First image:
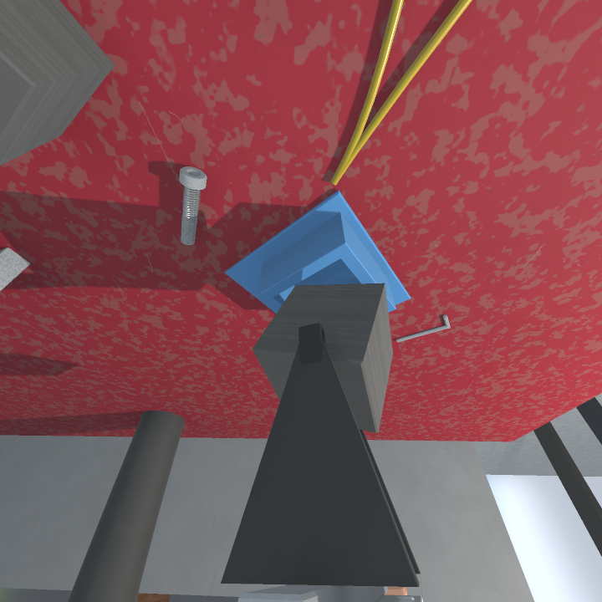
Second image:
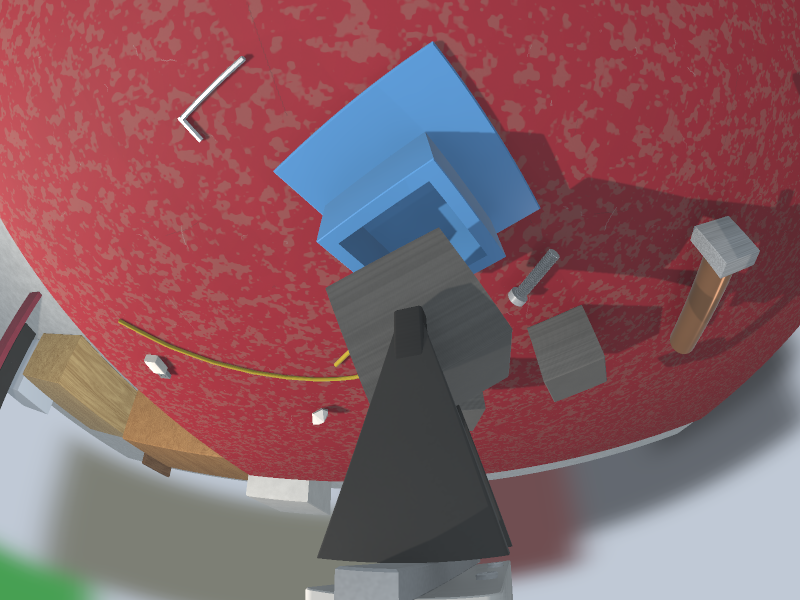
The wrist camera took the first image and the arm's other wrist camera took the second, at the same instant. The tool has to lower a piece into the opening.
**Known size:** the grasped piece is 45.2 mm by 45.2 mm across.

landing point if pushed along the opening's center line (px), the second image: (396, 260)
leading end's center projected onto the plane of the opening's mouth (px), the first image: (342, 295)

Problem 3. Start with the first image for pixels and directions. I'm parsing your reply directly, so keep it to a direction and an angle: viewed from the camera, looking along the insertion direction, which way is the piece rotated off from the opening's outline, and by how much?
clockwise 19.7°

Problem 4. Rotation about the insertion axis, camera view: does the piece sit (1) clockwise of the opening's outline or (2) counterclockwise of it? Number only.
1
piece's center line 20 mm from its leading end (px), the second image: (419, 328)
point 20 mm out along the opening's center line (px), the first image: (329, 329)
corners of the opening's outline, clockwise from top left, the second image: (338, 243), (429, 181), (487, 255), (404, 300)
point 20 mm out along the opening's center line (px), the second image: (419, 281)
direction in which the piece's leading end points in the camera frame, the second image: [-0.38, -0.72, 0.58]
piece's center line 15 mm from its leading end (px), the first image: (337, 338)
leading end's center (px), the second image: (398, 289)
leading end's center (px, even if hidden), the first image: (345, 318)

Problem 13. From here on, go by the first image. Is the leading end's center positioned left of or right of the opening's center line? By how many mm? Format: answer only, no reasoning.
8.8 mm right

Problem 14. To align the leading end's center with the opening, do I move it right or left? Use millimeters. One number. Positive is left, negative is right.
+8.8

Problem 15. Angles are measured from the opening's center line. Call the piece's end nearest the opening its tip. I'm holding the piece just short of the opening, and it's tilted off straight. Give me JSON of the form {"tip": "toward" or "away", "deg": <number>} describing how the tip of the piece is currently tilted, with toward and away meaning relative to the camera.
{"tip": "away", "deg": 8.9}

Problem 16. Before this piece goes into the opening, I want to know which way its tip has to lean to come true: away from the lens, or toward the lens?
Toward the lens
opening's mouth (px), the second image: (415, 248)
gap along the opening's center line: 17.6 mm
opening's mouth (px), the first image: (327, 302)

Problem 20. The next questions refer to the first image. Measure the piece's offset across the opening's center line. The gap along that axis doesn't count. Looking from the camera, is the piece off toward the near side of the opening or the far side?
Near side

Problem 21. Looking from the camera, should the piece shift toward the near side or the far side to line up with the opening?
Far side

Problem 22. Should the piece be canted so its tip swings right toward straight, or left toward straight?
Left

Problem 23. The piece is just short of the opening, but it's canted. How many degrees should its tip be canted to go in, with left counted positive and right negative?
+19.6°
